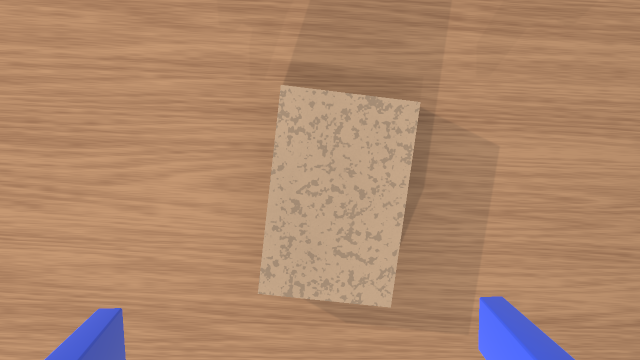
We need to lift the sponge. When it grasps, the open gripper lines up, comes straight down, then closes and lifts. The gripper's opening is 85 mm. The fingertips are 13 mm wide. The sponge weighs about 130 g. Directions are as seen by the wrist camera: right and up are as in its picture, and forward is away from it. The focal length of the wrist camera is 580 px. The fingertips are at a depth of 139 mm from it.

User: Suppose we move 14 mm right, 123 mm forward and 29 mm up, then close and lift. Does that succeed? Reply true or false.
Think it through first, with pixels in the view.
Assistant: Open fingertips: (248, 198) and (436, 193)
Their height above the table: 31 mm
Way in: clear.
Between the pads: nothing. They close 4 mm short of it.
Answer: false

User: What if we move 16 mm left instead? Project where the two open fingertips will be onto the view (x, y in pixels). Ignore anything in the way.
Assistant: (55, 335) and (411, 323)

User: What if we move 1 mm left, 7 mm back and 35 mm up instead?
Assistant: (108, 190) and (481, 181)
